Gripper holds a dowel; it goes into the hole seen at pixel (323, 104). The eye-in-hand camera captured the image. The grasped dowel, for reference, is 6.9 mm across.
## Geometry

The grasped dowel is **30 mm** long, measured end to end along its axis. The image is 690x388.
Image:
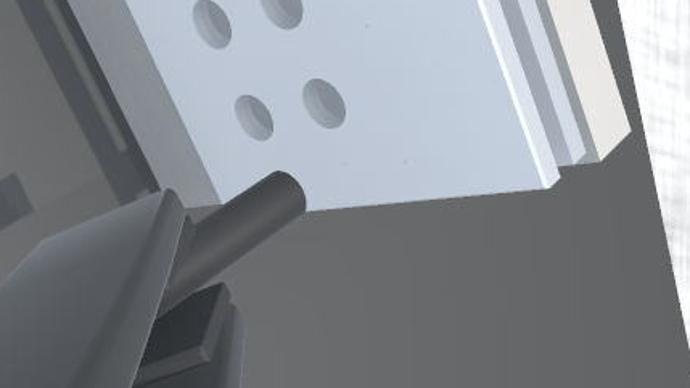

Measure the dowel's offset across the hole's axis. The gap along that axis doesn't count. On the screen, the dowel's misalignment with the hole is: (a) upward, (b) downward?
(b) downward

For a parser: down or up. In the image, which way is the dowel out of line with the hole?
down

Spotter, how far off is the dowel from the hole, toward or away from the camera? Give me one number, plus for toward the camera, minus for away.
+0.7 mm

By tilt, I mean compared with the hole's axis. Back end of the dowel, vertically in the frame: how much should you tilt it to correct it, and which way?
2°, down

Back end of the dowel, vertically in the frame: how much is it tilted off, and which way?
2°, up

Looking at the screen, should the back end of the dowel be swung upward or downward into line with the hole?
downward
